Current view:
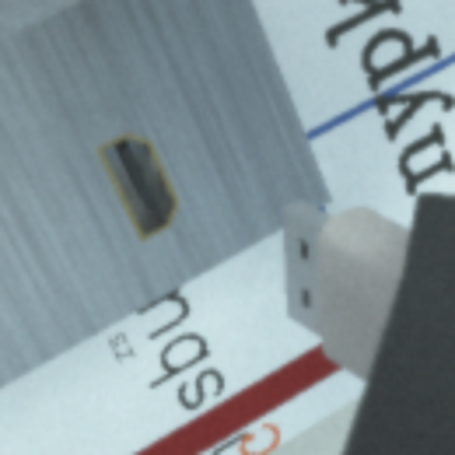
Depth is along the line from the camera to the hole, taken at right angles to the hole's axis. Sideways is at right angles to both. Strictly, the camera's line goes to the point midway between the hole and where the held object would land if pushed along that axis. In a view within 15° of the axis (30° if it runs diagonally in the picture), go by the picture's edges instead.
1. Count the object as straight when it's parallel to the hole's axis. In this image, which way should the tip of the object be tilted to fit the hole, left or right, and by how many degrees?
Right, 15 degrees

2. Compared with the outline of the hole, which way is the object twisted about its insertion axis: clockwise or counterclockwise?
It's twisted clockwise.

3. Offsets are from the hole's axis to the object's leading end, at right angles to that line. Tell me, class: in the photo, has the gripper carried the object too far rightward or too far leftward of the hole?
It has carried it too far rightward.
